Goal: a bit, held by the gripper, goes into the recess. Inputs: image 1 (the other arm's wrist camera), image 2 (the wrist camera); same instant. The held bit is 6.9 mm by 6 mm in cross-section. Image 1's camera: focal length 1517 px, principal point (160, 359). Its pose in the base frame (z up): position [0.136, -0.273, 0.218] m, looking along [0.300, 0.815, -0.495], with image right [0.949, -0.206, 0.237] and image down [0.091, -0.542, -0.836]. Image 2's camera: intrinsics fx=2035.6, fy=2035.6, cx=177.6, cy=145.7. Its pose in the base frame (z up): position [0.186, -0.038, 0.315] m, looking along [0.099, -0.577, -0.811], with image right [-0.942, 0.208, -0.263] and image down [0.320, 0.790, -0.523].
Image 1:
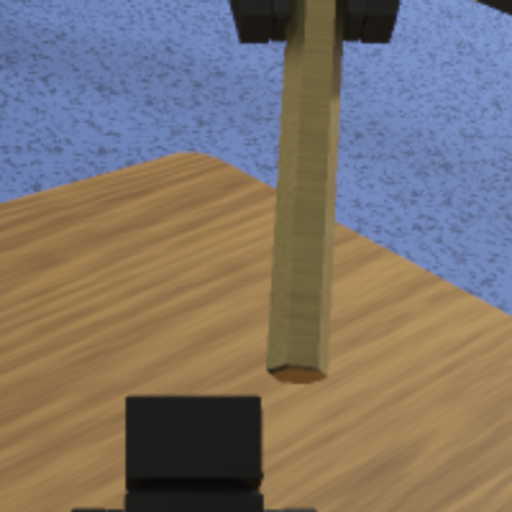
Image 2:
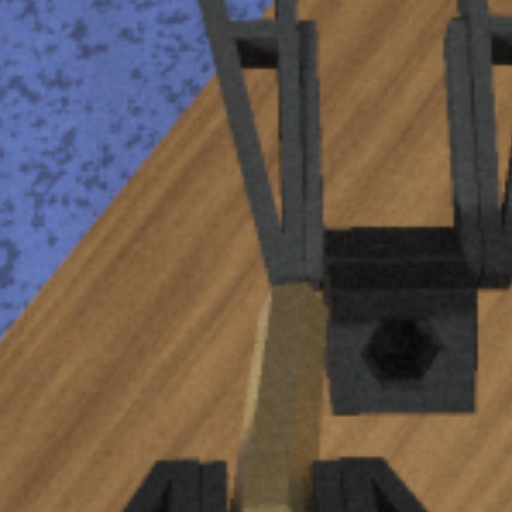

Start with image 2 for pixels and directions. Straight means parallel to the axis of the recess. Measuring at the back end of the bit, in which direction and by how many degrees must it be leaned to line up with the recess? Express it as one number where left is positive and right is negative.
-4°

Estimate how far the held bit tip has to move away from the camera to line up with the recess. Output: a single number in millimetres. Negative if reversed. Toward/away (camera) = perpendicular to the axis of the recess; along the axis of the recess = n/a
7.6
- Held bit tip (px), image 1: (296, 376)
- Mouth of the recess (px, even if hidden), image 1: (192, 410)
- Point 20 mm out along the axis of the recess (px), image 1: (191, 245)
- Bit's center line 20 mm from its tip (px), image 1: (305, 209)
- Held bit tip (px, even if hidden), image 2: (293, 310)
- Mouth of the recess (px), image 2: (405, 353)
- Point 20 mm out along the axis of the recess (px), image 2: (424, 429)
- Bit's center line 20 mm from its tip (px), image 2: (285, 384)
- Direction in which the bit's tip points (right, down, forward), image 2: [0.09, -0.26, 0.96]
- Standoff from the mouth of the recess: 2.3 mm
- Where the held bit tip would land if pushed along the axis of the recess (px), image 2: (292, 303)
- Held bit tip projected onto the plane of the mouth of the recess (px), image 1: (297, 397)

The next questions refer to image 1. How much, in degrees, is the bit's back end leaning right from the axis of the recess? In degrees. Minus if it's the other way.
4

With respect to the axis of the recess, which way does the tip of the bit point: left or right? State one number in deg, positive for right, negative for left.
-4

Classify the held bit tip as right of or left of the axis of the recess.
Right

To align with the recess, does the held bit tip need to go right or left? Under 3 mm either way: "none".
Left
